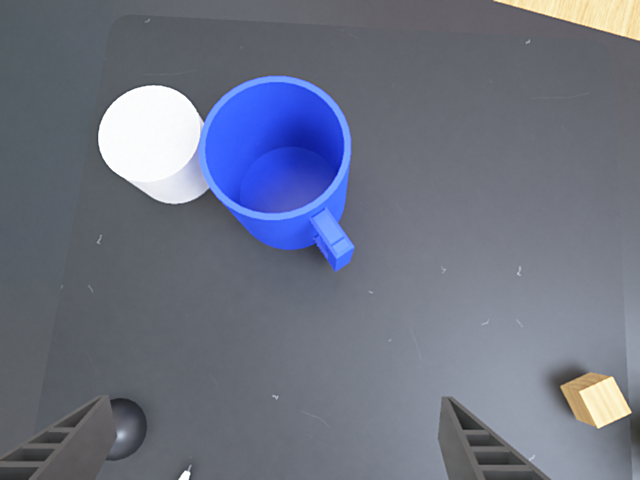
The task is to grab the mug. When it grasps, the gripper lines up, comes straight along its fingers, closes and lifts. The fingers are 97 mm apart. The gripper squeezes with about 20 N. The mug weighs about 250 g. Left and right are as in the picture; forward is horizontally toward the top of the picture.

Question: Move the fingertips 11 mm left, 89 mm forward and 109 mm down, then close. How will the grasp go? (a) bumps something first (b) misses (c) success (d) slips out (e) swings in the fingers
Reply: c

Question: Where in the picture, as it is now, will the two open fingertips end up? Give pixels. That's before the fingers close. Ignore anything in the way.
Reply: [200, 214] and [366, 212]

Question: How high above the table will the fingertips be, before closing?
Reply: 77 mm

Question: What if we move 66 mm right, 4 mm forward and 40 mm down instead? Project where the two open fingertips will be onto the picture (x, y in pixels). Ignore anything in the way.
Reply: [333, 382] and [586, 383]

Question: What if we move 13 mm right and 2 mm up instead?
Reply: [154, 418] and [487, 419]

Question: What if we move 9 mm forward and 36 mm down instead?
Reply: [161, 369] and [414, 370]

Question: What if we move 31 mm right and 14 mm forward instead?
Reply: [218, 366] and [541, 367]

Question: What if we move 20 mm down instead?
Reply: [141, 403] and [425, 404]

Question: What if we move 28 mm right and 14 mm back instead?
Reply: [203, 469] and [540, 471]
